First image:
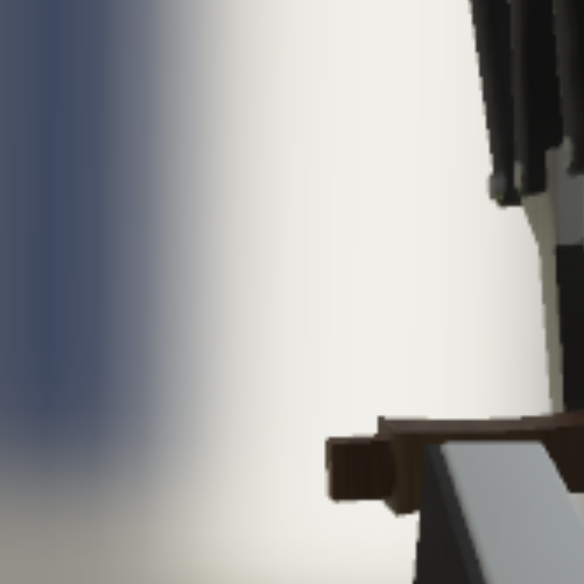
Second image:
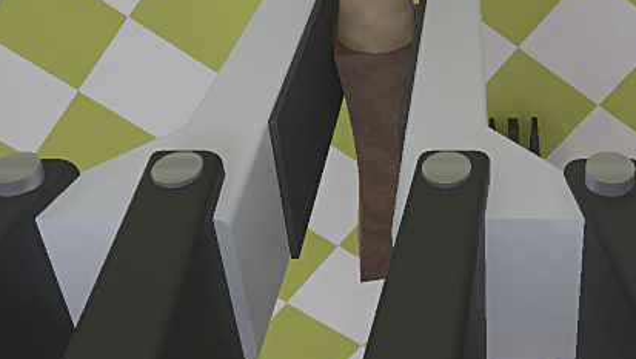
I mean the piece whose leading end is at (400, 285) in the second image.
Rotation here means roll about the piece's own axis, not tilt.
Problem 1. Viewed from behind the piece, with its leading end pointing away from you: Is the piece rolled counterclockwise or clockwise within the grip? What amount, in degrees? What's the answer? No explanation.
counterclockwise, 11 deg
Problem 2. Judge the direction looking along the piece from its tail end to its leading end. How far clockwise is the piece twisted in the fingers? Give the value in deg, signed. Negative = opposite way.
-11
